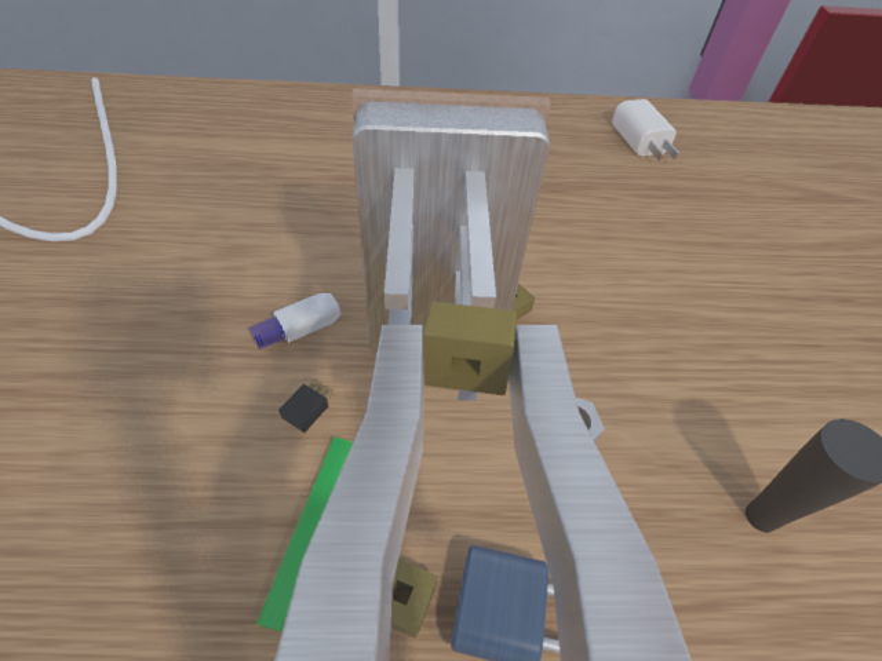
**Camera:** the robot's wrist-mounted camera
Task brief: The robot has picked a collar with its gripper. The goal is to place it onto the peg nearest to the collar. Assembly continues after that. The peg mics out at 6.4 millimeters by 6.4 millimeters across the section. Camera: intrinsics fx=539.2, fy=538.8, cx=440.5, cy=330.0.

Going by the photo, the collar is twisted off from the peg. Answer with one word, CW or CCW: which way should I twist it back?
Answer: CW
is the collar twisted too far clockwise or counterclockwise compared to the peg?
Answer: counterclockwise
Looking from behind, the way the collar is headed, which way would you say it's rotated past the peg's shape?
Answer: Counterclockwise.
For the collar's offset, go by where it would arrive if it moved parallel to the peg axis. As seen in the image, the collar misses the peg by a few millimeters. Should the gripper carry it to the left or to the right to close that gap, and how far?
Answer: To the right, 4 mm
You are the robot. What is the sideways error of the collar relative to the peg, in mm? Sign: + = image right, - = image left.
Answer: -4 mm
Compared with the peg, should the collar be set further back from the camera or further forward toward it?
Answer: Further back
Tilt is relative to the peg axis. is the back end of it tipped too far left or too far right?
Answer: left
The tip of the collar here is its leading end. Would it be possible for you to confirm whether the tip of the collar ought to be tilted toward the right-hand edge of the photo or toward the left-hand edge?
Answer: It ought to be tilted toward the left-hand edge.
